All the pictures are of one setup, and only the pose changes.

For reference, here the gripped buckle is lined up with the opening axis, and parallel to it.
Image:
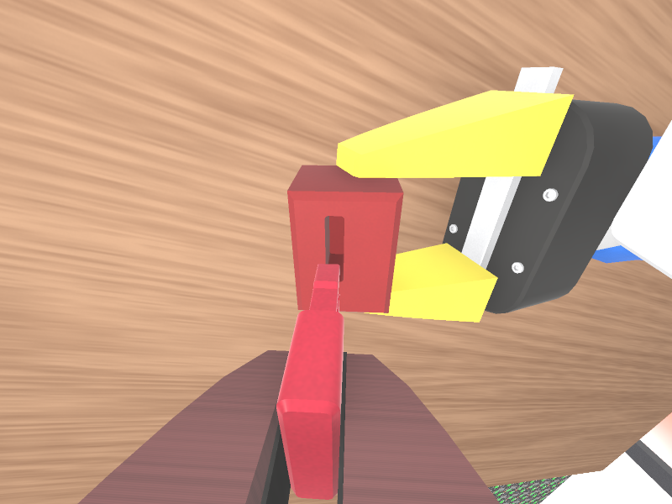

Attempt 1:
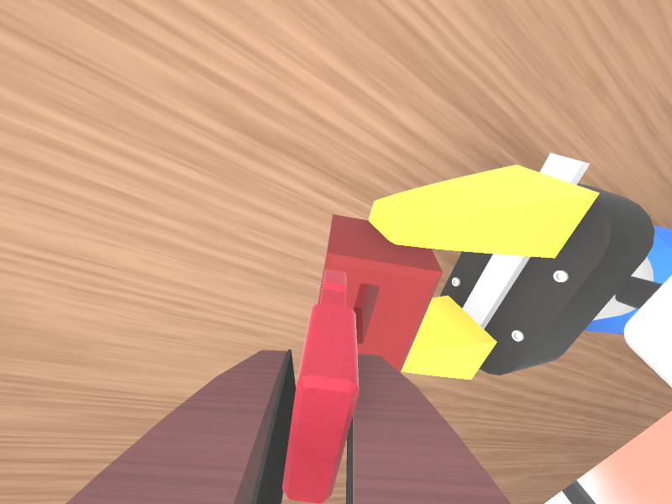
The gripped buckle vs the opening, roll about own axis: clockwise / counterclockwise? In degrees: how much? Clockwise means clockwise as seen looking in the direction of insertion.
counterclockwise, 1 degree

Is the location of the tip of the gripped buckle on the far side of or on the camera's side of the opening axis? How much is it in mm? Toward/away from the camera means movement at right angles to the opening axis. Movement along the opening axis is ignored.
camera's side, 13 mm

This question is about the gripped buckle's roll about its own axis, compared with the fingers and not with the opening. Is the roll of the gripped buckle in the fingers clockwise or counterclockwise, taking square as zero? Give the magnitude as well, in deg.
clockwise, 9 degrees

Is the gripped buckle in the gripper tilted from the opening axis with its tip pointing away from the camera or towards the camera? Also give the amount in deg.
away, 6 degrees
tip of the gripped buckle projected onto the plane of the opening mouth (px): (332, 280)

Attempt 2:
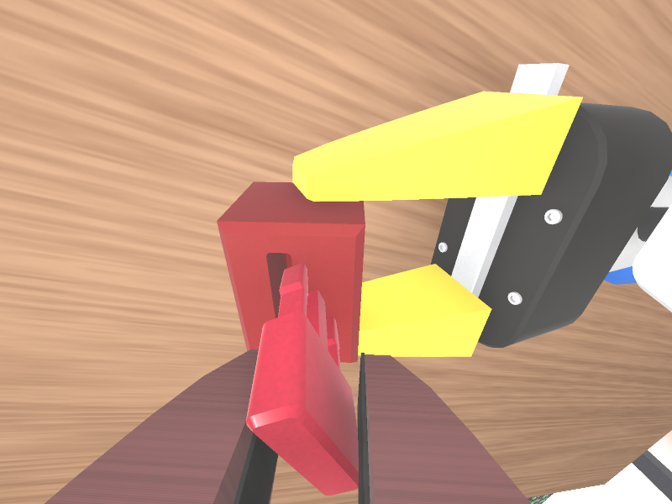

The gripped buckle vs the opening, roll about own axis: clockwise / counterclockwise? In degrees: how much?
counterclockwise, 21 degrees

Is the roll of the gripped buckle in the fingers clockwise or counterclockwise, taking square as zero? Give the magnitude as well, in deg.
counterclockwise, 21 degrees
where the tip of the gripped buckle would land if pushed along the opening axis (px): (312, 294)

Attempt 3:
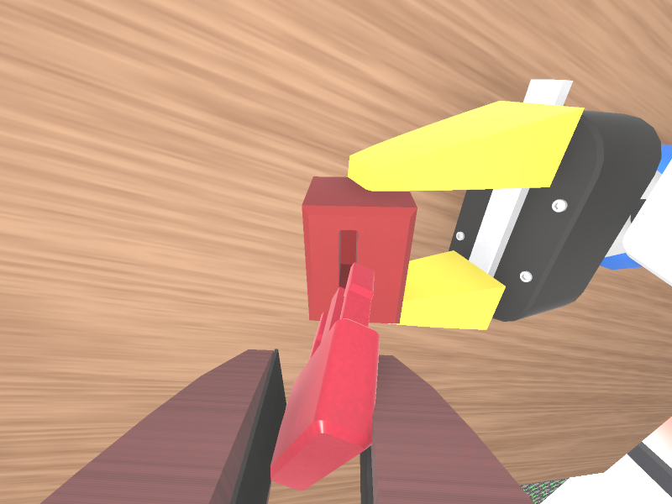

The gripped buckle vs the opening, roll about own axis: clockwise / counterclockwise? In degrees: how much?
clockwise, 23 degrees

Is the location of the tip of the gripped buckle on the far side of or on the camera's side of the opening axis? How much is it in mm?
camera's side, 6 mm

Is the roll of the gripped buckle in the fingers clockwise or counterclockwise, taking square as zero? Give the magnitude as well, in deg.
clockwise, 23 degrees

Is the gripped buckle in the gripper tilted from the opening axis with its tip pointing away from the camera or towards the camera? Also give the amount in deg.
towards, 5 degrees
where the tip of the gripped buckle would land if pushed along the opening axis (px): (347, 248)

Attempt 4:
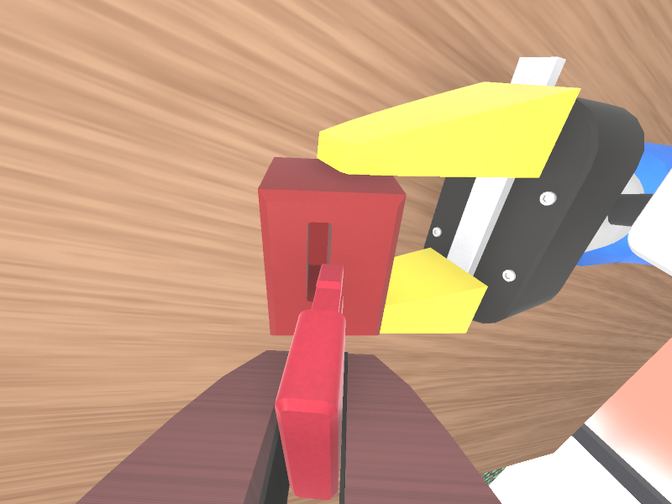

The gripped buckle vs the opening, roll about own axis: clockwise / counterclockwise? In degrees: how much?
counterclockwise, 3 degrees

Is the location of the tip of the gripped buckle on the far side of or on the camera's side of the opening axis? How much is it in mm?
far side, 6 mm

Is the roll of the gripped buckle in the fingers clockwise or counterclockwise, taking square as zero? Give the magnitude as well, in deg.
0 degrees

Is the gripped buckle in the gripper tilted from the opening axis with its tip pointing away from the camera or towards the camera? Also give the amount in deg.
away, 1 degree
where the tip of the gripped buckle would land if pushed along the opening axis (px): (331, 285)

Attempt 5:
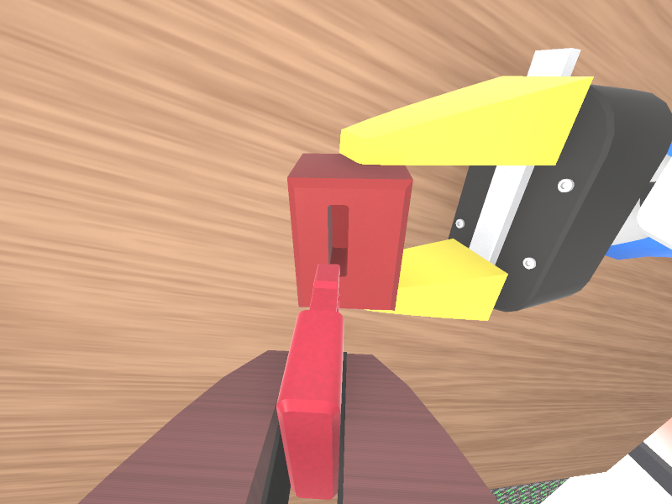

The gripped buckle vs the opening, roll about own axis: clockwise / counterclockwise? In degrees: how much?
0 degrees

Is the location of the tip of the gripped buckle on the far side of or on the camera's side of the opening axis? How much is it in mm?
far side, 5 mm

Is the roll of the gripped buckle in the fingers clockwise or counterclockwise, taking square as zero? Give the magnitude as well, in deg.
0 degrees

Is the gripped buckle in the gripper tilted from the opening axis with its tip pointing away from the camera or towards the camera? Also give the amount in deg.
0 degrees
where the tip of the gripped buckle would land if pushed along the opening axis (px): (333, 258)

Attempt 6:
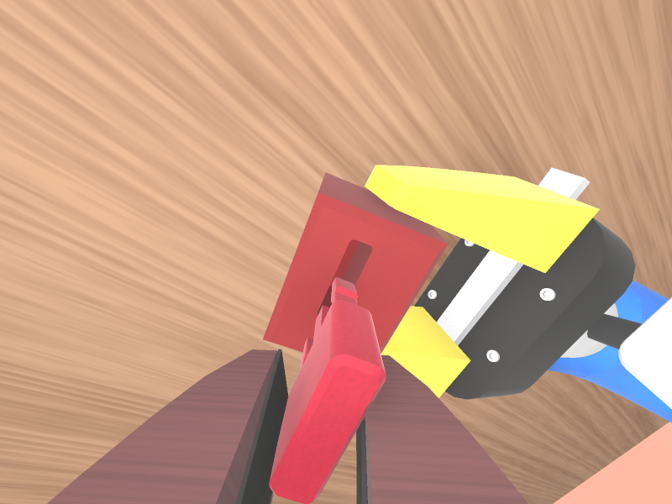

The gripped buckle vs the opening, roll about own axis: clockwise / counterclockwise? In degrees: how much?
clockwise, 1 degree

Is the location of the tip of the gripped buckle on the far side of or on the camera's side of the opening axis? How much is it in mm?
far side, 8 mm

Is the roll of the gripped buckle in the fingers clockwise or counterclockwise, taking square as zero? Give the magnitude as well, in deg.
clockwise, 23 degrees

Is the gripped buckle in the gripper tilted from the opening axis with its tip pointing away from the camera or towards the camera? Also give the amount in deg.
away, 7 degrees
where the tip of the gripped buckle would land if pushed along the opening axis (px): (328, 310)

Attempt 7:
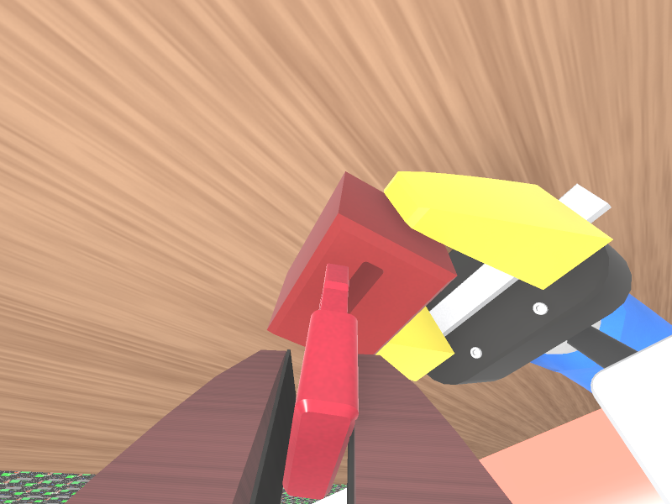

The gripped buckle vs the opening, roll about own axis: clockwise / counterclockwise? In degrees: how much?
counterclockwise, 19 degrees

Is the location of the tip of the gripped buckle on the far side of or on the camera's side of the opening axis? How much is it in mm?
camera's side, 2 mm

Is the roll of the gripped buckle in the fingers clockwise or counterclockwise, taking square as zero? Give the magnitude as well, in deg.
clockwise, 9 degrees

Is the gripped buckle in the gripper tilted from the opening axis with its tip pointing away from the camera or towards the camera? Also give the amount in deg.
away, 3 degrees
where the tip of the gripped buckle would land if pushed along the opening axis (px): (332, 289)
